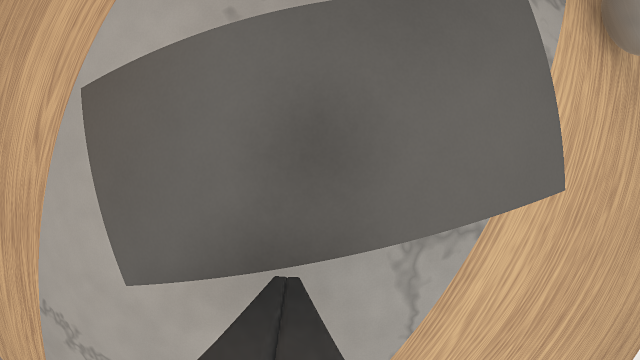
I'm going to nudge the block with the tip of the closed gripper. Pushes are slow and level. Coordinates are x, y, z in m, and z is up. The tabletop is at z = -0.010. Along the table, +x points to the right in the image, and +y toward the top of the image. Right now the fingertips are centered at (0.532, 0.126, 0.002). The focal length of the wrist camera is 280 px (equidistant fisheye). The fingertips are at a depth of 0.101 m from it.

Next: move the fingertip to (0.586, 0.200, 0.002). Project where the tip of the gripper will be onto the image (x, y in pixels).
(433, 86)

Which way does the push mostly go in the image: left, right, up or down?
up

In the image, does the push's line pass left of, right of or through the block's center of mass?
Right of it

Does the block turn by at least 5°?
Yes
